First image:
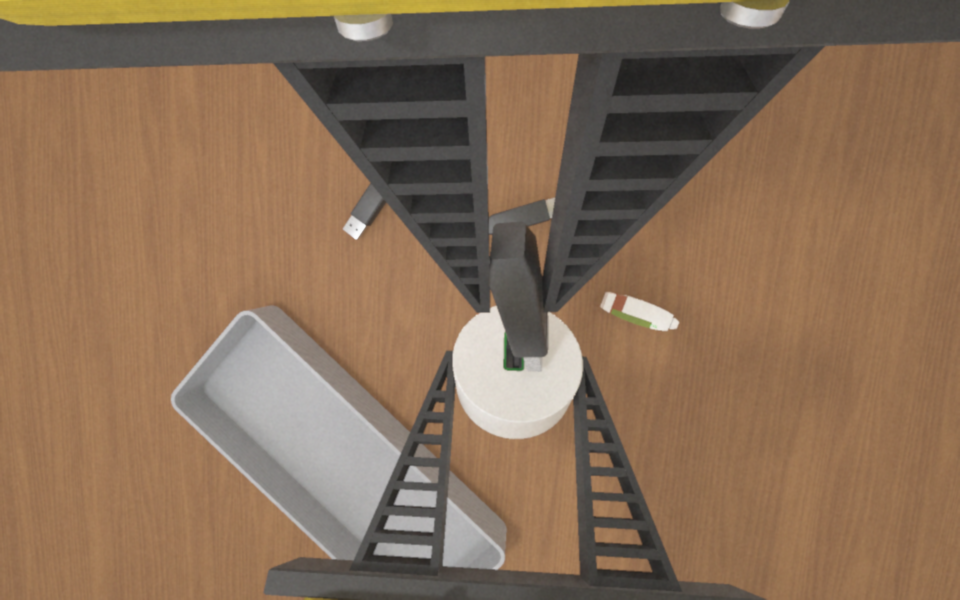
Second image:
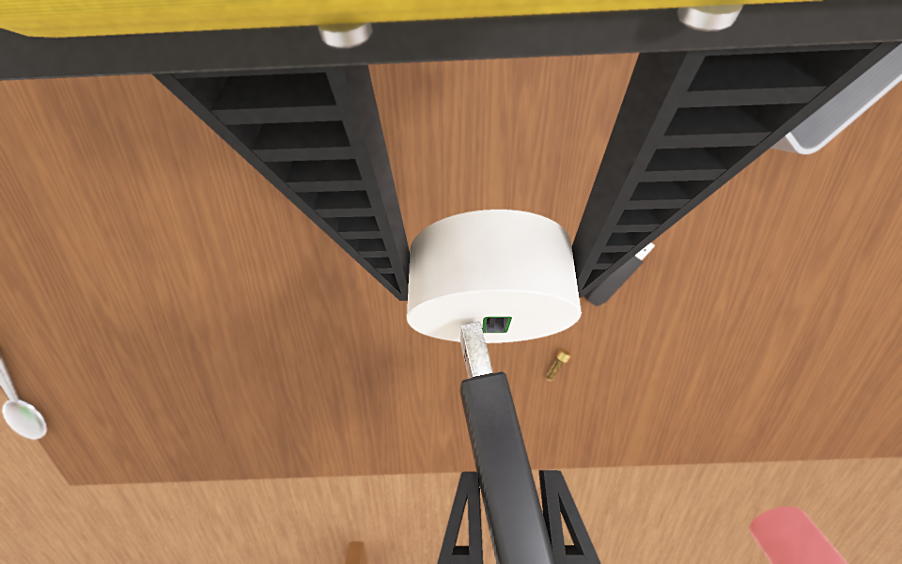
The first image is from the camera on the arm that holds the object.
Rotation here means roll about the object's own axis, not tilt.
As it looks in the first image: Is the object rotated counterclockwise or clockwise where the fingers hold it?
Clockwise
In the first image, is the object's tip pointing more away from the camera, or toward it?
Away
